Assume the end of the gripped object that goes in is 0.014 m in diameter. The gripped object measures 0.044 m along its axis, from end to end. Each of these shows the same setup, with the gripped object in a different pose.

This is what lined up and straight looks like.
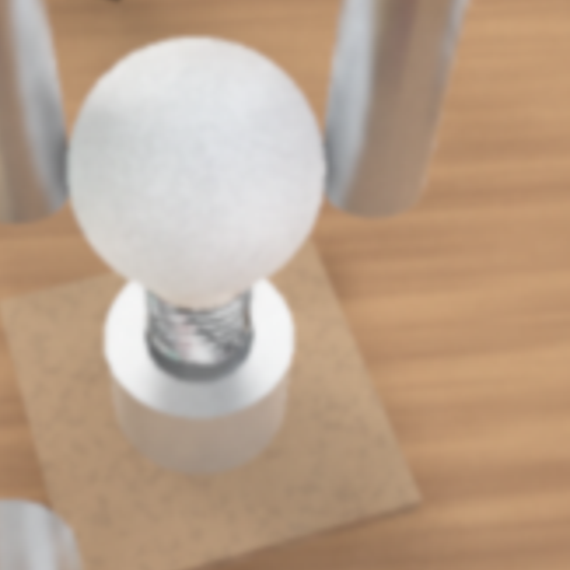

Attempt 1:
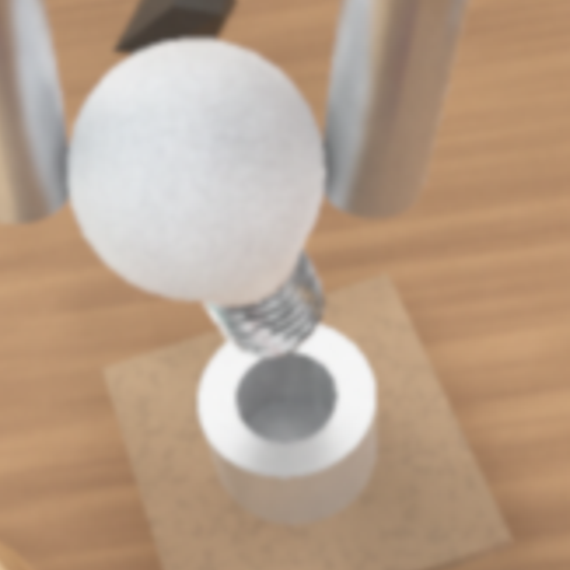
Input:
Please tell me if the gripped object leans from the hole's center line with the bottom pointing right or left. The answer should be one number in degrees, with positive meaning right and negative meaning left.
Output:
11
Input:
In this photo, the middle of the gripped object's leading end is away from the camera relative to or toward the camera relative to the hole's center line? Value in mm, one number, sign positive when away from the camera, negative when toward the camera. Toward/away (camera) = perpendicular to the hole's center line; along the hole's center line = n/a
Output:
2.6
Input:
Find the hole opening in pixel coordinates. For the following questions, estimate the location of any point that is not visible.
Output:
(286, 396)
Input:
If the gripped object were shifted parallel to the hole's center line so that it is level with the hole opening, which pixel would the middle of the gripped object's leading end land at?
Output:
(285, 379)
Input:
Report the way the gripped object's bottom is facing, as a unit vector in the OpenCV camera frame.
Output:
[0.32, 0.45, 0.84]
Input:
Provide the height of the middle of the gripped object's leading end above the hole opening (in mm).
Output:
18.1 mm

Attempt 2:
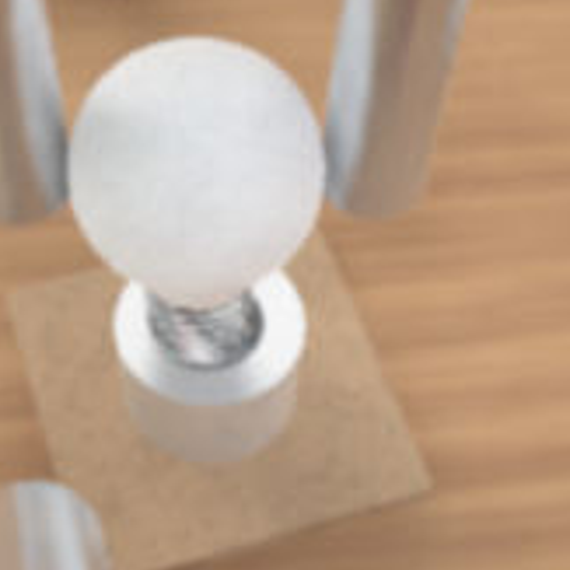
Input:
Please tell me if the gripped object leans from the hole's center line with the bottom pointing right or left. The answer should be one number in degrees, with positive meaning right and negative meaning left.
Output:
0
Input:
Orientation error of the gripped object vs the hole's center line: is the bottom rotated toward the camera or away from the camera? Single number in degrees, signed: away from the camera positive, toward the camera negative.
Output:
0
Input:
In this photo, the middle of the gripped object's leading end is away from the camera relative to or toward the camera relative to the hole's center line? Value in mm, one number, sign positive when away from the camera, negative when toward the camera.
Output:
-1.0
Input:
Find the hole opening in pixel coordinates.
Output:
(209, 322)
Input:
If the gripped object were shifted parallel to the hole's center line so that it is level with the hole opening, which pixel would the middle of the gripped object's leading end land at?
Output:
(199, 329)
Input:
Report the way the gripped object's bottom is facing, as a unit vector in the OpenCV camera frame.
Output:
[0.00, 0.49, 0.87]
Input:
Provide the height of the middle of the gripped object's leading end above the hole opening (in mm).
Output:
2.1 mm

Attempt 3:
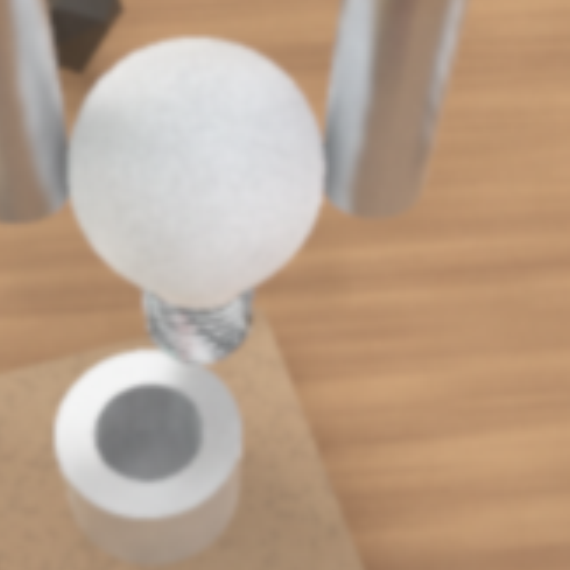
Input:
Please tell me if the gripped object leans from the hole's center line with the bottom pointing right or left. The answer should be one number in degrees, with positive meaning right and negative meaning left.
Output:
0
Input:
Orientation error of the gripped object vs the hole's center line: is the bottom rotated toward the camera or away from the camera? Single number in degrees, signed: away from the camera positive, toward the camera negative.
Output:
0
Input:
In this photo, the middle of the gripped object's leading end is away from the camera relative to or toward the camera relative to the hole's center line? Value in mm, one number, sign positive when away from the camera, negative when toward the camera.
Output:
10.2
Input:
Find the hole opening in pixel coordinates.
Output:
(148, 431)
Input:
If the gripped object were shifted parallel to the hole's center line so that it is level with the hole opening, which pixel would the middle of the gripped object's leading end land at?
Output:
(199, 361)
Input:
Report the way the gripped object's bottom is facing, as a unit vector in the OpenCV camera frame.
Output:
[0.00, 0.49, 0.87]
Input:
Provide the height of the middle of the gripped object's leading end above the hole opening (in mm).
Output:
10.6 mm

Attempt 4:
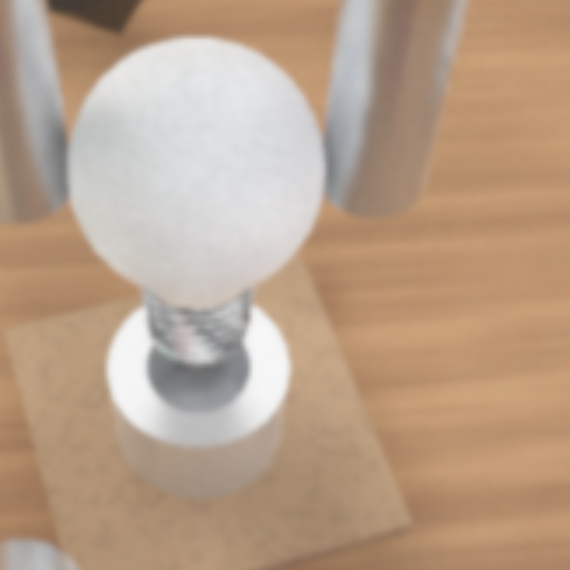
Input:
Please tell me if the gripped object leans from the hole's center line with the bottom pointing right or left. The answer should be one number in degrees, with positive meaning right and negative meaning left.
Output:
0
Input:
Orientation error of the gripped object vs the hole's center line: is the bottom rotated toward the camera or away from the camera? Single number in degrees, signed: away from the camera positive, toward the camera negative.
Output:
0
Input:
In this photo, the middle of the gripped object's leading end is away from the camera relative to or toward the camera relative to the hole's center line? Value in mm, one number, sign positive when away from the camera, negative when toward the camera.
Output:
0.2
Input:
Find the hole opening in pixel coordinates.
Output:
(198, 365)
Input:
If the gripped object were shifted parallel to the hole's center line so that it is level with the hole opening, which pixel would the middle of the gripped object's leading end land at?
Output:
(199, 364)
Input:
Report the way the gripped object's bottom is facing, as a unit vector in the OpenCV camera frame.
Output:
[0.00, 0.49, 0.87]
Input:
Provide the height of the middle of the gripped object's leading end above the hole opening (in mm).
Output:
11.3 mm

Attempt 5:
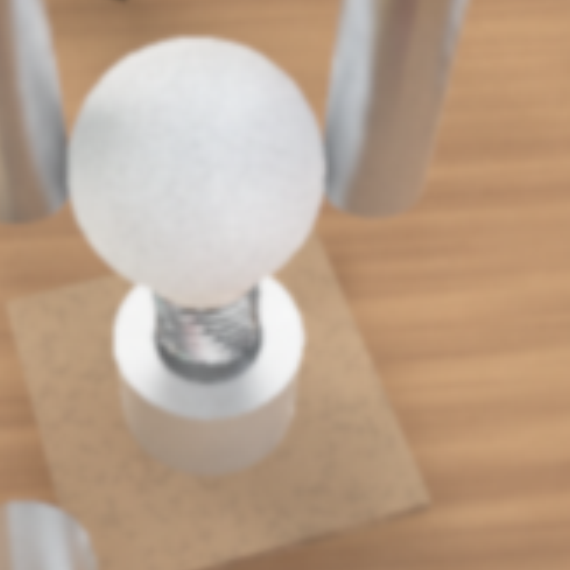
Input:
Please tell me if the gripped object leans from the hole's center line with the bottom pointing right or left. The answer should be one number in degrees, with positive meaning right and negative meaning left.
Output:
2
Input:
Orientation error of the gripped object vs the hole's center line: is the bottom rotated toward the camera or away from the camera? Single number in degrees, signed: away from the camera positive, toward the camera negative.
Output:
0
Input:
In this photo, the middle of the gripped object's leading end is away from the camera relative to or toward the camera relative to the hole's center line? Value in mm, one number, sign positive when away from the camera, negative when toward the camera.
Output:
0.3
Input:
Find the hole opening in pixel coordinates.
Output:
(208, 335)
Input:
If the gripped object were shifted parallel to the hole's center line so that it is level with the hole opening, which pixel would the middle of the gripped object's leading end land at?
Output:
(208, 333)
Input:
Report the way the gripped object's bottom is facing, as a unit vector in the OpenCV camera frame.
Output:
[0.04, 0.49, 0.87]
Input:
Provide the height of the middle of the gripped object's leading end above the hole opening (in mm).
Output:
3.2 mm

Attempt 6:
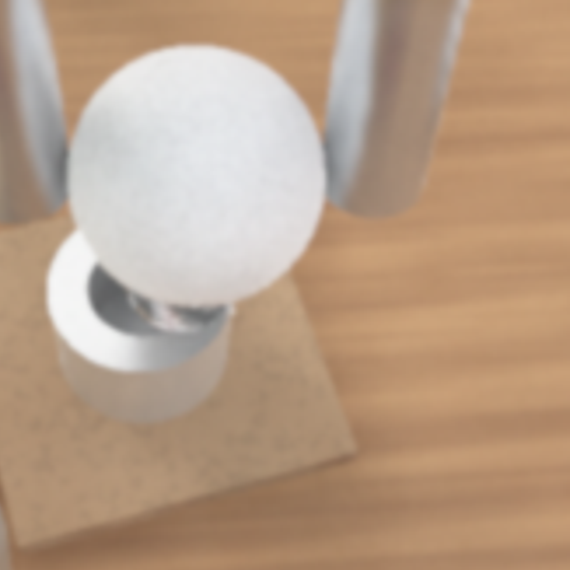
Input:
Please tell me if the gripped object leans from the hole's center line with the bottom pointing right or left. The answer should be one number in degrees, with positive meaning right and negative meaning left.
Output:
-3
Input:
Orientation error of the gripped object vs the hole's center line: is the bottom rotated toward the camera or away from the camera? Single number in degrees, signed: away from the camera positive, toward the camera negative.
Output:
7
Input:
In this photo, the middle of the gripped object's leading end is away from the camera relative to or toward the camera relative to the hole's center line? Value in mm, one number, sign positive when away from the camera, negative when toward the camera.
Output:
-1.0
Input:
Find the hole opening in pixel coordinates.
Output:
(141, 287)
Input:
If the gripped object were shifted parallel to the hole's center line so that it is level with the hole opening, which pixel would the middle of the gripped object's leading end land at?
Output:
(178, 293)
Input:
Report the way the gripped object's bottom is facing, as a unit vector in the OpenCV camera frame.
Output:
[-0.09, 0.30, 0.95]
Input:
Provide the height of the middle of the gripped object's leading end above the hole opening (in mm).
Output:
2.3 mm

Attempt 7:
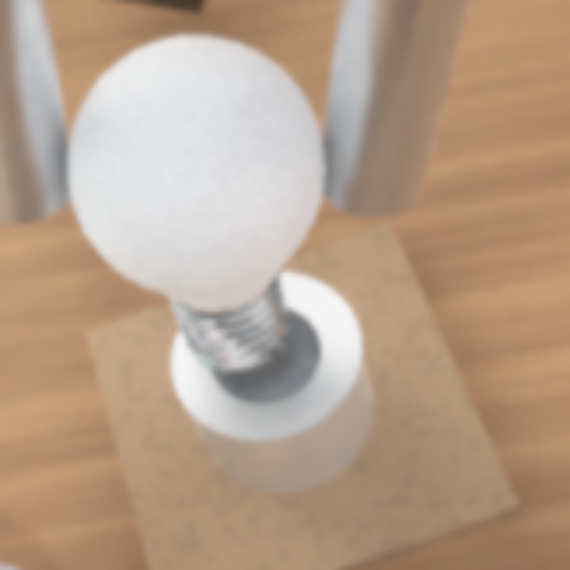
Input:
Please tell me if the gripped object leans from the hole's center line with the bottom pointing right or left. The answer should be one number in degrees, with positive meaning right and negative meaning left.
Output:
-4
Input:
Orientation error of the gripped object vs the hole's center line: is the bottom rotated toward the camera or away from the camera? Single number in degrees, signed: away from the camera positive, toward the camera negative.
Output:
-3
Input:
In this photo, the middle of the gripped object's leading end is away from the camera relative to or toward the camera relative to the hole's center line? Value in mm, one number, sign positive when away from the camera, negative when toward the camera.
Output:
3.3
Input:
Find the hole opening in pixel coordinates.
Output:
(265, 353)
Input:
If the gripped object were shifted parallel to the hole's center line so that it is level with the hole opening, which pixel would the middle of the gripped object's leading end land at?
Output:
(240, 339)
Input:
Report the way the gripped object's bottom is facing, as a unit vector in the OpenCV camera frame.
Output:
[0.16, 0.52, 0.84]
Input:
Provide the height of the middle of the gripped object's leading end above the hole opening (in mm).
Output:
2.9 mm
